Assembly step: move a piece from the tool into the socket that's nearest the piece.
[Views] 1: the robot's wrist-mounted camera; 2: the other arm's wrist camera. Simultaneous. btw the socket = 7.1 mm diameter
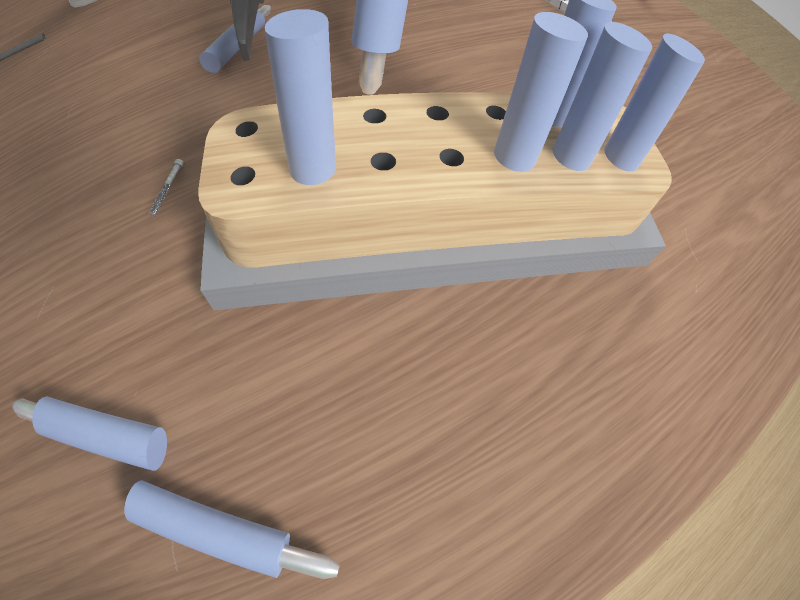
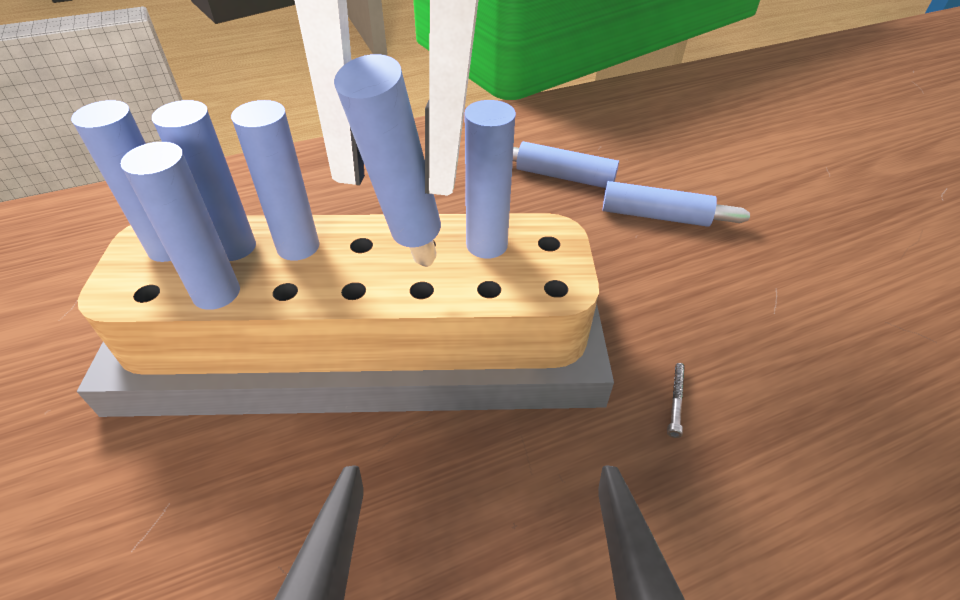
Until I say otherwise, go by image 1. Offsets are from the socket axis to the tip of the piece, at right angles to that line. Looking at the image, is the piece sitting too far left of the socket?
Yes
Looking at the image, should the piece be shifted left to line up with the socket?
No
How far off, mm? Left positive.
1.9 mm
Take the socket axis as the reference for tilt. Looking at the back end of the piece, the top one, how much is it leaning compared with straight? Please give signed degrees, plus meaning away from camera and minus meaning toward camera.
+10.8°
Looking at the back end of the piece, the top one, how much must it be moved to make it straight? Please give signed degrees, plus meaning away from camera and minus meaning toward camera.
-10.8°
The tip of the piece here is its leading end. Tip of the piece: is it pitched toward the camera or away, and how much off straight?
Toward, 10.8°
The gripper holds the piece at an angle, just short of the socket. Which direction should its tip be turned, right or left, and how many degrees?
Right, 5.7 degrees
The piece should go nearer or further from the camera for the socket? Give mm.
Further, 1.2 mm.
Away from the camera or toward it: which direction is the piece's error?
Toward the camera.
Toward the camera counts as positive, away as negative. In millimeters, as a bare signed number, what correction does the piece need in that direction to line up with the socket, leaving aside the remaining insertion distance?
-1.2
